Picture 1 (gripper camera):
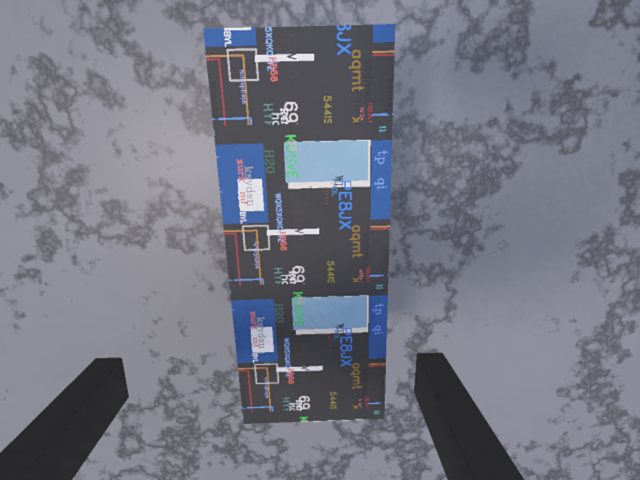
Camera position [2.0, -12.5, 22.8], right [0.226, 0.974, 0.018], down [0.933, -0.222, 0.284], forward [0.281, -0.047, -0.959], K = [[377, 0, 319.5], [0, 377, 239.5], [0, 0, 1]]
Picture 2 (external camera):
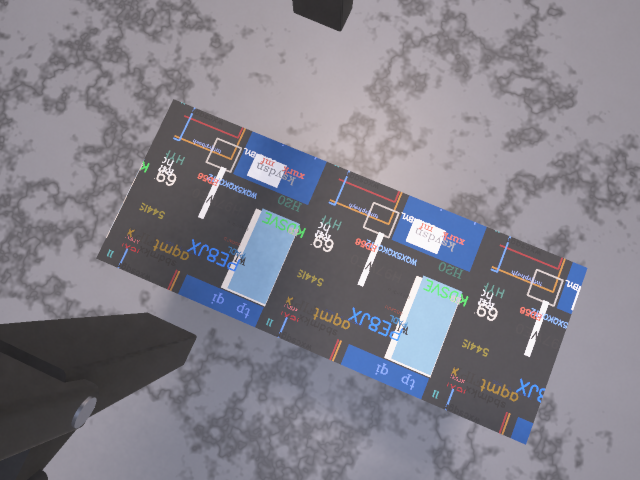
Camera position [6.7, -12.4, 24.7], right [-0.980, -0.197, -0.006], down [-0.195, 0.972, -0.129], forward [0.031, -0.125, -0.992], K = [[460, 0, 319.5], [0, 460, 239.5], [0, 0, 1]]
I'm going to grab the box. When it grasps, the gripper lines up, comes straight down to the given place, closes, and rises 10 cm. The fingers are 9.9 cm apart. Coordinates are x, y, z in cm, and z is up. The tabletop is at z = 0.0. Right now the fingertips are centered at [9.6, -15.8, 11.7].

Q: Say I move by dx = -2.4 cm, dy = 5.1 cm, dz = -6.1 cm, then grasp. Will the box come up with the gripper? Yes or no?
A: No
